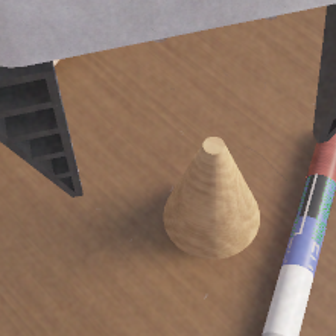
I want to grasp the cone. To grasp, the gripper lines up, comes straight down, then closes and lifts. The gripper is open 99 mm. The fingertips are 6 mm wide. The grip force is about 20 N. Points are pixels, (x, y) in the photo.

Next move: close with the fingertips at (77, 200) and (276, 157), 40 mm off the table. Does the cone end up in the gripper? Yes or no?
Yes
